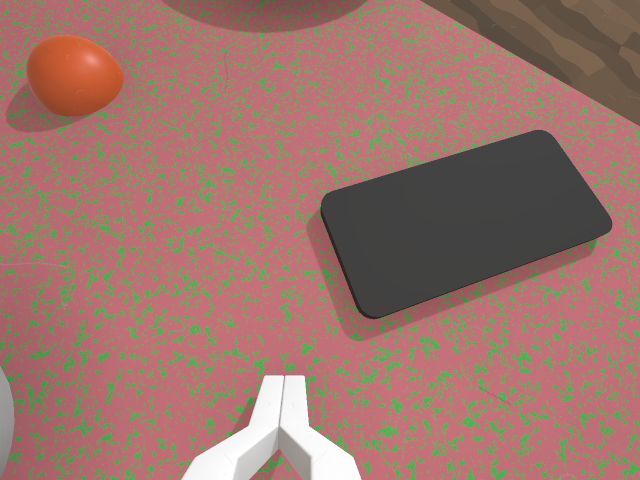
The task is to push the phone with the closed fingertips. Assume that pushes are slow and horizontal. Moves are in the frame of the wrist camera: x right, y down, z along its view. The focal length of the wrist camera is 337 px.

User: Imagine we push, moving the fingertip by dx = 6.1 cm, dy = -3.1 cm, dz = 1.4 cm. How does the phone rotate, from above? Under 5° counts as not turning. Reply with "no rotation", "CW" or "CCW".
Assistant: no rotation

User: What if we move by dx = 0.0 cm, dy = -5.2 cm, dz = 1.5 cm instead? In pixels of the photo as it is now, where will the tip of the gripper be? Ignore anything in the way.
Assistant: (287, 262)

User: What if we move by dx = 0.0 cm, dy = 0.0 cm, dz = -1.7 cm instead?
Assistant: (279, 406)
